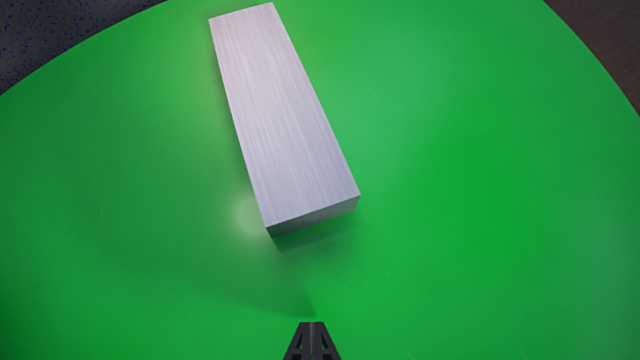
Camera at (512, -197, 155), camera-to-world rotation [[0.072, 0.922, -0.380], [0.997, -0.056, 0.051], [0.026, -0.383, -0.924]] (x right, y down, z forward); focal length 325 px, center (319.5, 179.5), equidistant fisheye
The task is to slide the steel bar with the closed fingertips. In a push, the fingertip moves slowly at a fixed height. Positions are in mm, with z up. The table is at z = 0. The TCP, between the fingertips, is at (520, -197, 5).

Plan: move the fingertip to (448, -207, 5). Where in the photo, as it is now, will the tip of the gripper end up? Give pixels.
(284, 177)

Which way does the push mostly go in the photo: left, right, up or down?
up

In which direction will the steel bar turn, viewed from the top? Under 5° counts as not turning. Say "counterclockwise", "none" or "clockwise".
none
